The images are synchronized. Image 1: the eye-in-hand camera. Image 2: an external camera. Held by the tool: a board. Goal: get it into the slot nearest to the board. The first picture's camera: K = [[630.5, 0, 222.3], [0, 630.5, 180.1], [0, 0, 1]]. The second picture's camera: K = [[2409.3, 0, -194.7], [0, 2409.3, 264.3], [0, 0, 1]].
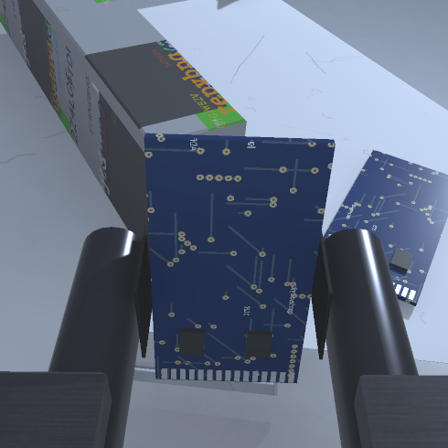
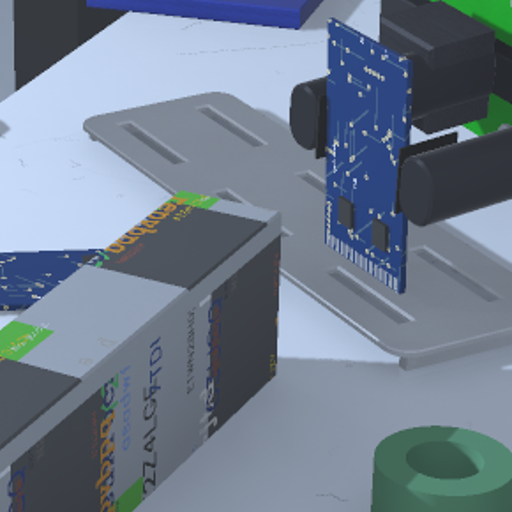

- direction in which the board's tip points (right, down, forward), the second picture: [0.09, 0.87, 0.49]

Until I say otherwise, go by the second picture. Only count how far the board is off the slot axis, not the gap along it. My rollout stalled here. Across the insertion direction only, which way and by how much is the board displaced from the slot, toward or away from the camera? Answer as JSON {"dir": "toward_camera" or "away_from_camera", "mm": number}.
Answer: {"dir": "away_from_camera", "mm": 5.9}

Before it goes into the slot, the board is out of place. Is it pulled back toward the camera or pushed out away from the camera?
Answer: Pushed out

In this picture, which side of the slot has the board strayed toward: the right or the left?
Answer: It has strayed toward the left.

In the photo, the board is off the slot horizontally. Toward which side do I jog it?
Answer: The right side
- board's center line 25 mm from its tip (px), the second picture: (366, 180)
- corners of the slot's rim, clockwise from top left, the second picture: (324, 269), (337, 266), (412, 319), (399, 322)
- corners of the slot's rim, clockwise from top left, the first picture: (131, 363), (274, 378), (274, 392), (128, 377)
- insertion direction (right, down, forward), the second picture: [0.05, 0.90, 0.43]
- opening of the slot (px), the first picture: (202, 377)
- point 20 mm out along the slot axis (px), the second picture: (371, 221)

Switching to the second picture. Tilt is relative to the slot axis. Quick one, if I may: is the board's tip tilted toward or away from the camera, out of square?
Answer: Away
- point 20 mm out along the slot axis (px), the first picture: (207, 323)
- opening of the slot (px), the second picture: (367, 293)

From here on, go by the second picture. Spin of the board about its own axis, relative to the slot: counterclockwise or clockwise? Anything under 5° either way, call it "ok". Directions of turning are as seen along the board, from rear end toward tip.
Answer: ok

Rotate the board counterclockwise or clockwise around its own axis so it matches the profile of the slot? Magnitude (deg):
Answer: clockwise, 3°
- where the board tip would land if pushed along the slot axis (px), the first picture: (224, 389)

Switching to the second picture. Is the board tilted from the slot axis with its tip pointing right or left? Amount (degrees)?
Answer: right, 1°
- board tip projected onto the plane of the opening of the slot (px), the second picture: (363, 283)
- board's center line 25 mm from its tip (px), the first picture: (230, 300)
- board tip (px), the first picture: (226, 378)
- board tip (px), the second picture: (364, 268)

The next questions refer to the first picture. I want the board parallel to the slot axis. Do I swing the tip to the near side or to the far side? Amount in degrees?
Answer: far side, 3°

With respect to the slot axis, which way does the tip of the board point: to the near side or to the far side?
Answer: near side

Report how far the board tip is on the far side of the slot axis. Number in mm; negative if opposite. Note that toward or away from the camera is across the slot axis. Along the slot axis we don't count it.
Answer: -2.3

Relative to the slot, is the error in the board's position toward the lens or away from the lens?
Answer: Toward the lens
